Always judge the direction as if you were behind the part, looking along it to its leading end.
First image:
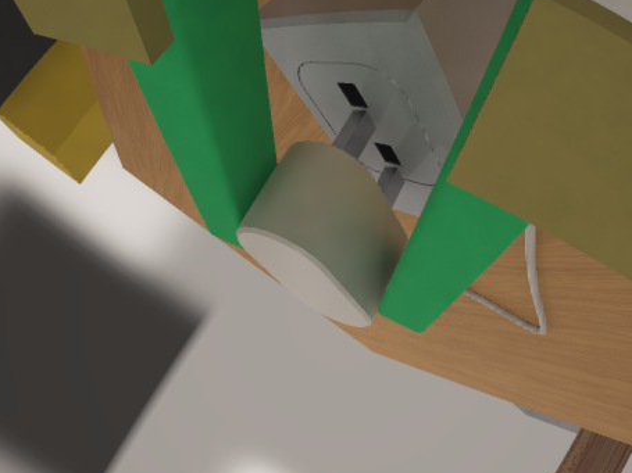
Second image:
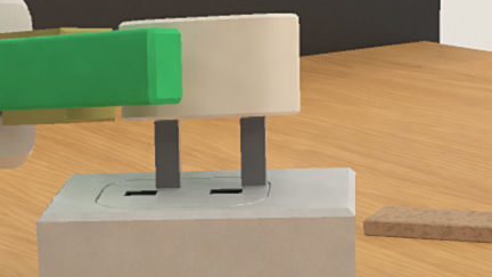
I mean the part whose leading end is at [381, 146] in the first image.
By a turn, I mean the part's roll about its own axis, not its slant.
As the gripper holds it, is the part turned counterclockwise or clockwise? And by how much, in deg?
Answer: 31° counterclockwise
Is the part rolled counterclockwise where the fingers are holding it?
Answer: Yes
